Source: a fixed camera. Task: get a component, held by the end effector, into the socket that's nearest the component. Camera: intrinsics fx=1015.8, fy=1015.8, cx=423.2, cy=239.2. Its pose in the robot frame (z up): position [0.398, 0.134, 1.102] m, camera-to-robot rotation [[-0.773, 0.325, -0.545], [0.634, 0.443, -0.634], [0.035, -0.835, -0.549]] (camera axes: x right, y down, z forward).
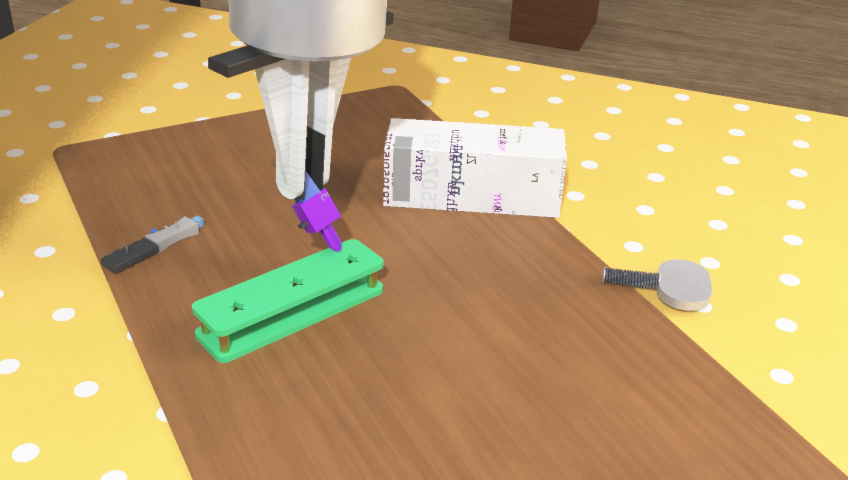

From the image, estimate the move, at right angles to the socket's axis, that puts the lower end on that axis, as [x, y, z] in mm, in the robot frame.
[-1.6, 9.3, 0.0]

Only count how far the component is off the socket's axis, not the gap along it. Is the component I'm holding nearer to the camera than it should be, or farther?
It's farther than it should be.

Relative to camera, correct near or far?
Near

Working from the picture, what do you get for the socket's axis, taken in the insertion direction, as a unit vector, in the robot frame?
[0.00, 0.00, -1.00]

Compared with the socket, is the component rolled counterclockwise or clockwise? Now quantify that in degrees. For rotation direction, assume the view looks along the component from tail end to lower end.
Unclear from this view: probably between 26 deg clockwise and 5 deg counterclockwise. A closer look or another angle would help.

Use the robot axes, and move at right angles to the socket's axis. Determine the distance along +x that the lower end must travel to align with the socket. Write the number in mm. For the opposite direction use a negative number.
-1.6

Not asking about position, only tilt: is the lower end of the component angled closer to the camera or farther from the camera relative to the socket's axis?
closer

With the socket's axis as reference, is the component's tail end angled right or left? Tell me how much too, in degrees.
29 deg left

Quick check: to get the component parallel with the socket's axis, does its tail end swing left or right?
right

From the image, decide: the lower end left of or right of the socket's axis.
left

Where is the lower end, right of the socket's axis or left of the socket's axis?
left
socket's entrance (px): (351, 259)
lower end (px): (339, 250)
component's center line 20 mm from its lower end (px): (320, 219)
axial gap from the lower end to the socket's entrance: 1.0 mm
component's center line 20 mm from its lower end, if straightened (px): (338, 219)
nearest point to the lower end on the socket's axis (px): (351, 257)
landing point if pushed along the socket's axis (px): (339, 252)
